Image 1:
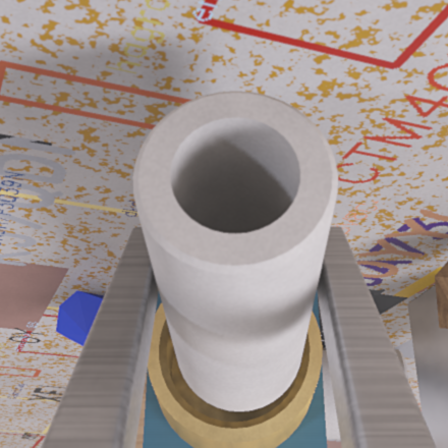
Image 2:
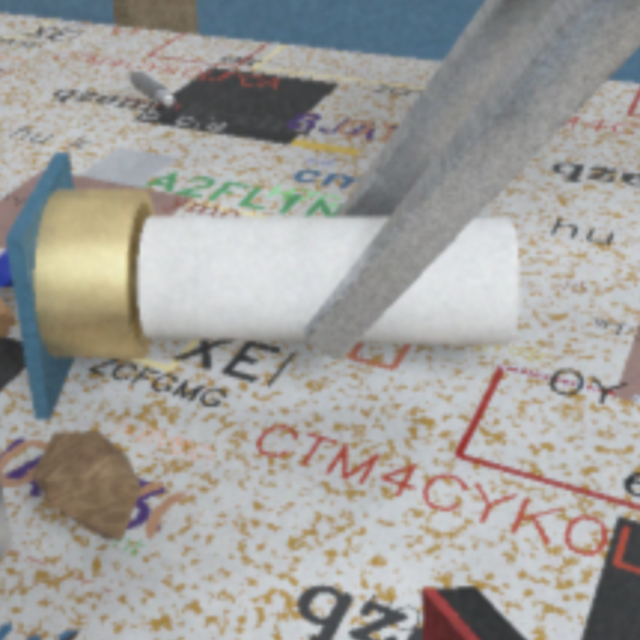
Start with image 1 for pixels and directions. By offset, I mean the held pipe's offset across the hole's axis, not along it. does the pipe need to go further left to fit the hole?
yes
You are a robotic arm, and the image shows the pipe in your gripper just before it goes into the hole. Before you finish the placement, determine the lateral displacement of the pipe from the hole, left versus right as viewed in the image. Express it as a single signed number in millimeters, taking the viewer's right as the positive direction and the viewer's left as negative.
+1 mm
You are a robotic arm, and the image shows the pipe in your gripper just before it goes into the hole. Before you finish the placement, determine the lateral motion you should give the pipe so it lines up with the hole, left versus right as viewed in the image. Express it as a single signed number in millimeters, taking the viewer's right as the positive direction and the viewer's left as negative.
-1 mm
